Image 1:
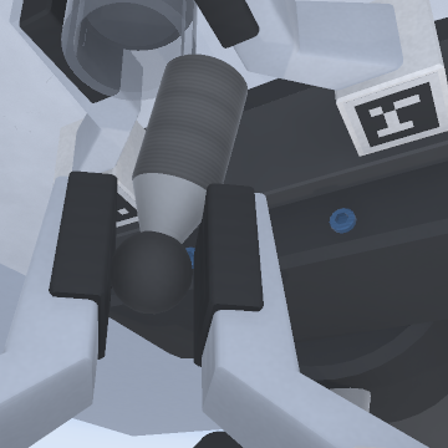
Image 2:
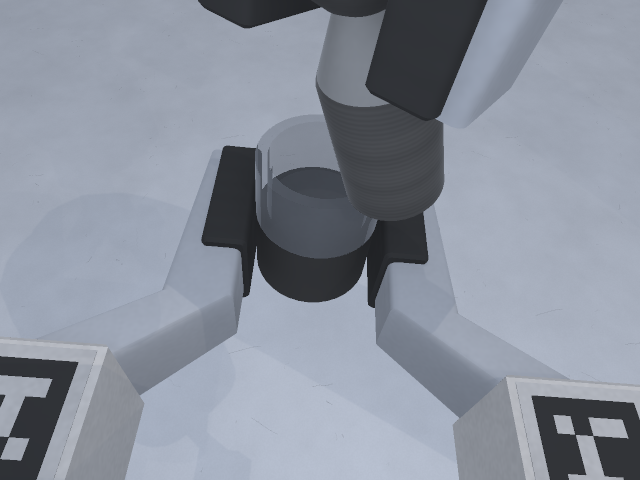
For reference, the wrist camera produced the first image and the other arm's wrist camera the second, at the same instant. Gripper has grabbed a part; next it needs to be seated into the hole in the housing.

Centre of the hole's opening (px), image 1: (129, 51)
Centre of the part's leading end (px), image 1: (206, 80)
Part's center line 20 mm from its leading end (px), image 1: (170, 204)
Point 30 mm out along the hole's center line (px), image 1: (112, 225)
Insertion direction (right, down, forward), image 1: [0.04, -0.90, 0.44]
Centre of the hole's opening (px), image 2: (323, 157)
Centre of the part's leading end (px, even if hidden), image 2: (394, 183)
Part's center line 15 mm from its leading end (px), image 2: (380, 91)
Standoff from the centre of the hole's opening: 3.3 mm
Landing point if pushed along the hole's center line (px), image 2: (388, 200)
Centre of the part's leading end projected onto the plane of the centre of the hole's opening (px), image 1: (206, 63)
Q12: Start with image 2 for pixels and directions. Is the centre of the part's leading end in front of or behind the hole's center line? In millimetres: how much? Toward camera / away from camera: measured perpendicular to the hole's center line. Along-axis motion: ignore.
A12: 5.8 mm in front
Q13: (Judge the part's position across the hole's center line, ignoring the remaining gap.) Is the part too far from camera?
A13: No
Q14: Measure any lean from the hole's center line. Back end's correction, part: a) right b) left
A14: a
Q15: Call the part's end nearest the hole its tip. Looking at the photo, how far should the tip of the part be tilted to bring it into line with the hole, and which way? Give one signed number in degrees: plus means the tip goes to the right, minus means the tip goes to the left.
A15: -17°
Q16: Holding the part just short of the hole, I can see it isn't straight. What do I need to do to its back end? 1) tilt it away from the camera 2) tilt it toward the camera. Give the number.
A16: 1
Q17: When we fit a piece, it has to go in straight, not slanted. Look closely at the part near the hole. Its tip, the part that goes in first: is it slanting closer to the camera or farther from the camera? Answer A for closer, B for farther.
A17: B
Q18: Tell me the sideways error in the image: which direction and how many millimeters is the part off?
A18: Right, 10.0 mm
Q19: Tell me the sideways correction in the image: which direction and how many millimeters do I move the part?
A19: Left, 10.0 mm
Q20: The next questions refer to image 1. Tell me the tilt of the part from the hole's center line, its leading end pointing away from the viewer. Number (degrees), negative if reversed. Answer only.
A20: -14
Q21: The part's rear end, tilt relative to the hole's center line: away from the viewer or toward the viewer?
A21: Away
